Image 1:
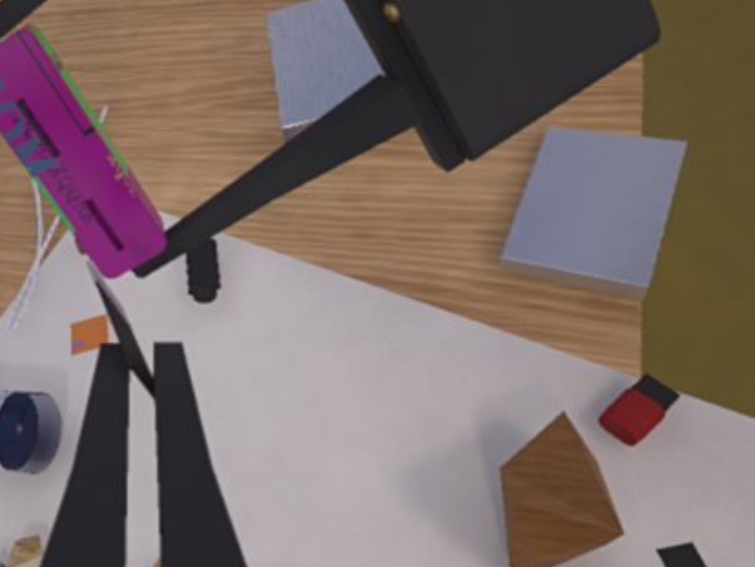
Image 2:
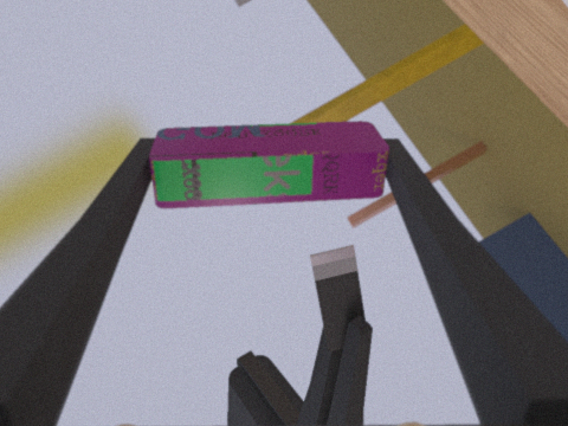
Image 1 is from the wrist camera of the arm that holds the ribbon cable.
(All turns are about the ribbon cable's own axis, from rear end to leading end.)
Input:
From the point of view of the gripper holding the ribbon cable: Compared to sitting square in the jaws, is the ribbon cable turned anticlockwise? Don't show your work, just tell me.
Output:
Yes
